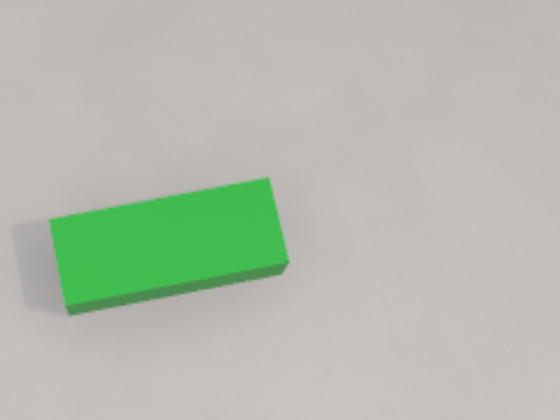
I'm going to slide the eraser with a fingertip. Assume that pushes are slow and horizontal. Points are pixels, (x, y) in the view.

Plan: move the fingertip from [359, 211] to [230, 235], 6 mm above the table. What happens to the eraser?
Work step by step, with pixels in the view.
In the view, it goes mostly left.
The center of mass is at [167, 247].
The push's line passes through the center of mass.
Pushing left, through the center of mass, slides it with almost no turn.
Answer: It slides along with almost no turn.
